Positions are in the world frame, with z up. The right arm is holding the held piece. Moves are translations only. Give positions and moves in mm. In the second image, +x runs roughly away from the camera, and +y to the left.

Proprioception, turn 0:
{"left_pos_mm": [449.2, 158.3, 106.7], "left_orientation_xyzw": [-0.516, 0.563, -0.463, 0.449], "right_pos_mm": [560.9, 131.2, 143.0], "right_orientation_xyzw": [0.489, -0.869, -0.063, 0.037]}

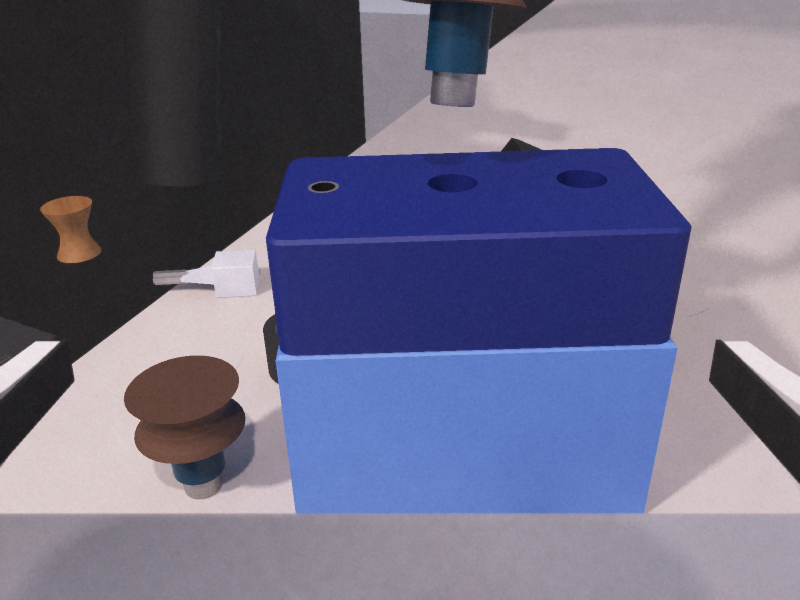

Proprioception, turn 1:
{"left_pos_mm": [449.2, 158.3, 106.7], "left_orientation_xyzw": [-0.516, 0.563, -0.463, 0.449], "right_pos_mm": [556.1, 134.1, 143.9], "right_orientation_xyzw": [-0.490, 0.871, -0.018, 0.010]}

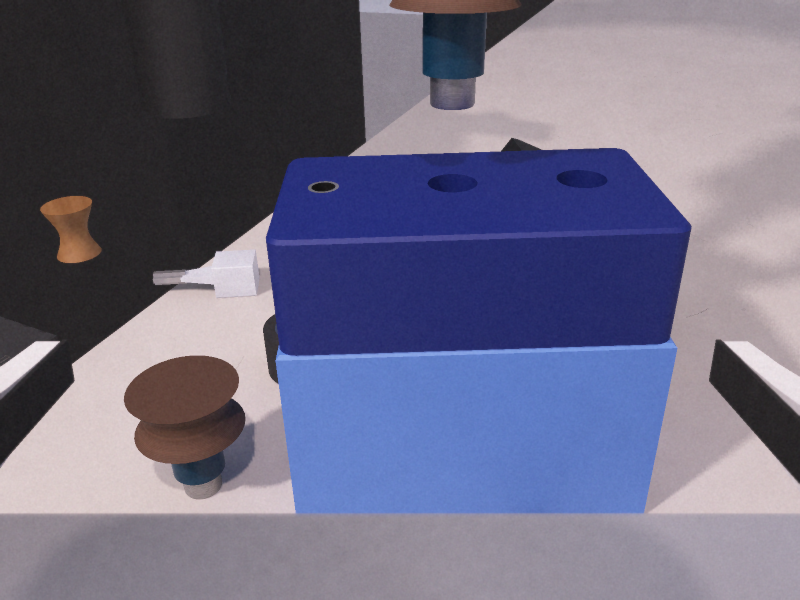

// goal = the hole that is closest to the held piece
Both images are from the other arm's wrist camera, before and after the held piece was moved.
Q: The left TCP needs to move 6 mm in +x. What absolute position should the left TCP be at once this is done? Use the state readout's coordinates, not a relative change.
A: [455.2, 158.3, 106.7]
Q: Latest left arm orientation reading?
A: [-0.516, 0.563, -0.463, 0.449]
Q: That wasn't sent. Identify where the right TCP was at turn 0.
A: [560.9, 131.2, 143.0]
